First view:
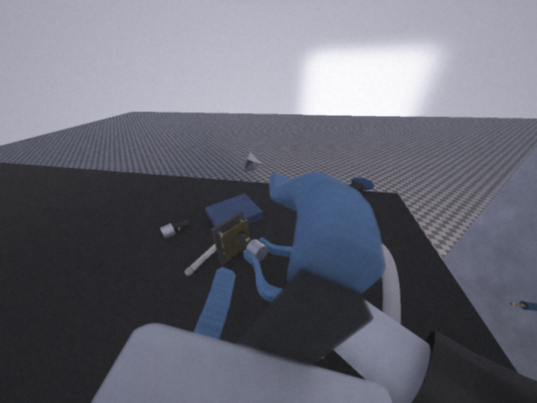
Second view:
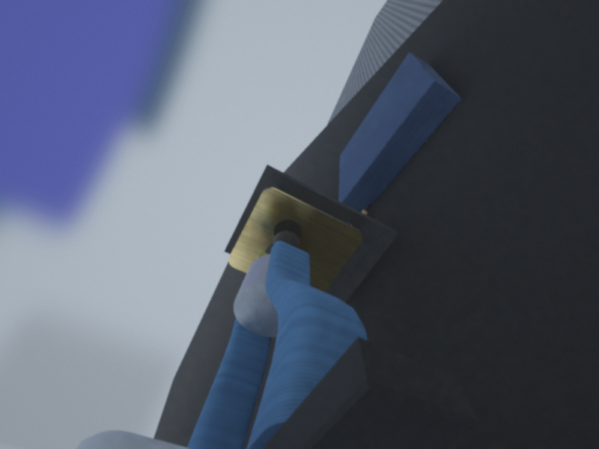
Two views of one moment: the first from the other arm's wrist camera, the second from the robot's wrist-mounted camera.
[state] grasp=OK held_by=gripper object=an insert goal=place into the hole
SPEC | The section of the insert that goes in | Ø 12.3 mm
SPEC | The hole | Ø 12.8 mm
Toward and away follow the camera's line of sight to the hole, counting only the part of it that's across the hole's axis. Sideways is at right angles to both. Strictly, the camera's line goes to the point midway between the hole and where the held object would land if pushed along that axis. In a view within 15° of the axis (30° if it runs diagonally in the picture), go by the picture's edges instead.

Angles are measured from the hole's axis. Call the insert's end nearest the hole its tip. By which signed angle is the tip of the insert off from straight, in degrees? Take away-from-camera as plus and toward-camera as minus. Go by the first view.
+5°

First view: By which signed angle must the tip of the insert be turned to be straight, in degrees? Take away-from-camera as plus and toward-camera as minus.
-5°

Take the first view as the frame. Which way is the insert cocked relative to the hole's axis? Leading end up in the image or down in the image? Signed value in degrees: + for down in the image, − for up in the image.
+1

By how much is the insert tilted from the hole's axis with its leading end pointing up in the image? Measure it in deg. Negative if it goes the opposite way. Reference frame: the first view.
-1

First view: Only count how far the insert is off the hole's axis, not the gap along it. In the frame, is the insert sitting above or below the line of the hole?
Below

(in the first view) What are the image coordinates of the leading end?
[239, 237]

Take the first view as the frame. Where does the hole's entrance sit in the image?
[240, 234]

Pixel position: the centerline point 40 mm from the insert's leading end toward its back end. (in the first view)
[258, 251]

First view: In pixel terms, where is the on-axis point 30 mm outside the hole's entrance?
[254, 245]

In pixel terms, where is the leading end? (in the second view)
[286, 242]

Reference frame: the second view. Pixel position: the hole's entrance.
[287, 232]

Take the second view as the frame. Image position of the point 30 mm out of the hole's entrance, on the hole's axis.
[284, 269]

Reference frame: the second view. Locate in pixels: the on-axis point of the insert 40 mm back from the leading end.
[270, 297]

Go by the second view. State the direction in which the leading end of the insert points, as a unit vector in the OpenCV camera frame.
[0.09, -0.44, 0.89]

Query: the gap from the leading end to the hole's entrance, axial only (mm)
2.3 mm

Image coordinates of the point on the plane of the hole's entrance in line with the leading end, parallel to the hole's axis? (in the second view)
[287, 239]

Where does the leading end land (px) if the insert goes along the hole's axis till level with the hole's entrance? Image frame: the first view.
[238, 236]

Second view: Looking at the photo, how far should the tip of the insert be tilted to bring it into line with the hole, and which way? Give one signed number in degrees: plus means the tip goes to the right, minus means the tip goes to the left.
-5°

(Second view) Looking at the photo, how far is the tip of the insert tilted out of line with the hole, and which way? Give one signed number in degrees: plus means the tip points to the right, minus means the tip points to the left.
5°
